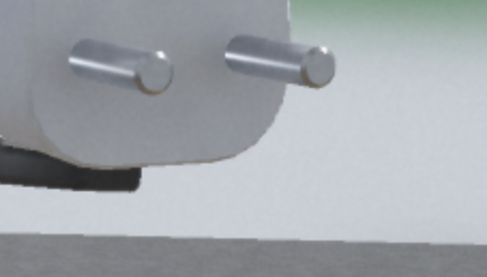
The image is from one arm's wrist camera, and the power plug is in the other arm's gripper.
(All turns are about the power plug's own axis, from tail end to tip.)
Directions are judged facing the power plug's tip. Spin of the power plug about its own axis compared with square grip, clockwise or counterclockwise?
Counterclockwise

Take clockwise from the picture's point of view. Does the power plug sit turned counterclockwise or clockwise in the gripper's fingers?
Counterclockwise

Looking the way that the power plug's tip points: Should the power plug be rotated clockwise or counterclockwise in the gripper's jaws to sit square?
Counterclockwise
